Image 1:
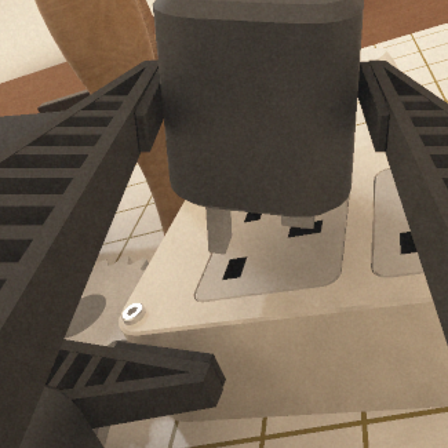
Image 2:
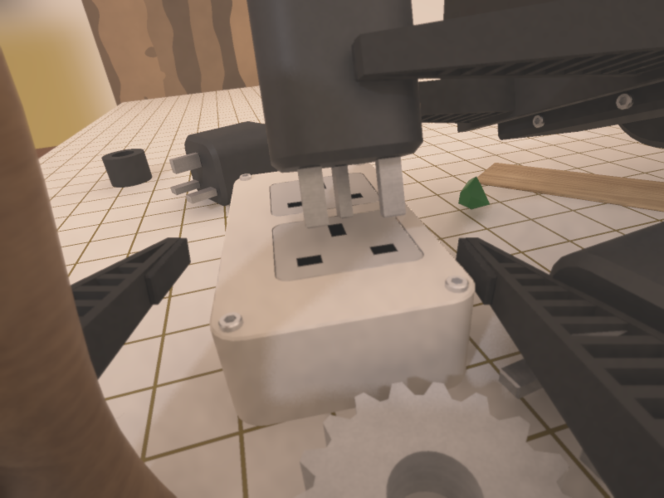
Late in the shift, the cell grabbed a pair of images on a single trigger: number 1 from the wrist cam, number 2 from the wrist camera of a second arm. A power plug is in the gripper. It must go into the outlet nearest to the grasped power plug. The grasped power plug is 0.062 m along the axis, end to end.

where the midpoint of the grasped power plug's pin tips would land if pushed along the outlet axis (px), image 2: [350, 238]
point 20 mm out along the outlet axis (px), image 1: [252, 169]
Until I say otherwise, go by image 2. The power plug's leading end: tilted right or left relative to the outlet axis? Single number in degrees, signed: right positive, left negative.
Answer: 3
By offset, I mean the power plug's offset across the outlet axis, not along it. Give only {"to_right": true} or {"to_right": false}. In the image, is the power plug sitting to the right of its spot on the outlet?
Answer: {"to_right": true}
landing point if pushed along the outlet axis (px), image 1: [277, 241]
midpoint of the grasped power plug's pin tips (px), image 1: [268, 220]
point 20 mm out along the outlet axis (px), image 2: [335, 178]
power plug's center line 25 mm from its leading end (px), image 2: [339, 134]
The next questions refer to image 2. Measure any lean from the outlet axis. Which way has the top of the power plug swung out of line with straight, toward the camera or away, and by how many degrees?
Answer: Away from the camera, 19°
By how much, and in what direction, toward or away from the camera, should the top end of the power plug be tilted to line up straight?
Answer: 19° toward the camera
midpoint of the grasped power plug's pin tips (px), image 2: [349, 218]
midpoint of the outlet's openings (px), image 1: [278, 233]
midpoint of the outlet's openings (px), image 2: [341, 240]
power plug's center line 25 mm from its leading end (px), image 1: [267, 133]
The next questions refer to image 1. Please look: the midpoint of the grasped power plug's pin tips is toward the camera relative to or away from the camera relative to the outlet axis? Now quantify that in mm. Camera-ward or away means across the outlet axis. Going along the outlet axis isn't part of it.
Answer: 3.0 mm toward
